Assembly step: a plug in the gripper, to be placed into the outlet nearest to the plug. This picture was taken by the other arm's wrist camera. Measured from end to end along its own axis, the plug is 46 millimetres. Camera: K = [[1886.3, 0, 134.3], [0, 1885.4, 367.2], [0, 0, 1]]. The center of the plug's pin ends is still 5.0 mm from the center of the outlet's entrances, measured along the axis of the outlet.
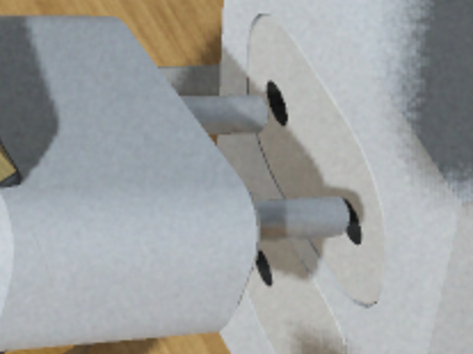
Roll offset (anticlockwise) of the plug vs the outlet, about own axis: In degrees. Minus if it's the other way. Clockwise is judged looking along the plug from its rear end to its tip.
+10
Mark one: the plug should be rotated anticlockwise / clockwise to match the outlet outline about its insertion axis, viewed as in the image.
clockwise
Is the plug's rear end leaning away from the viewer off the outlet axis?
No
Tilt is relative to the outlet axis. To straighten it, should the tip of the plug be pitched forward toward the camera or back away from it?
The tip should be pitched forward toward the camera.
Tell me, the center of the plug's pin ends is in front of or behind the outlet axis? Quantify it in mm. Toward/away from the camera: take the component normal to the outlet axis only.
In front, 9.8 mm
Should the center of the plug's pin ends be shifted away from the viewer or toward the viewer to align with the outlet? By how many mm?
Away, 9.8 mm
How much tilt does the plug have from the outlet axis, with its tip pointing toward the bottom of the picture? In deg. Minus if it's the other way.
+14
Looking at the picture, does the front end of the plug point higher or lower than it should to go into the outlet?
lower
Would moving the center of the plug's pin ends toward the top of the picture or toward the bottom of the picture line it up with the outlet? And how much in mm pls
Down, 0.3 mm
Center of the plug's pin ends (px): (299, 163)
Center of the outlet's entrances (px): (312, 161)
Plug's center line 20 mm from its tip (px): (141, 169)
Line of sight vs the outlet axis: 71 deg
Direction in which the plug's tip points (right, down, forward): [0.87, -0.08, 0.48]
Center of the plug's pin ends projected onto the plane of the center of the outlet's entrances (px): (339, 149)
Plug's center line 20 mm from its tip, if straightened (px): (133, 223)
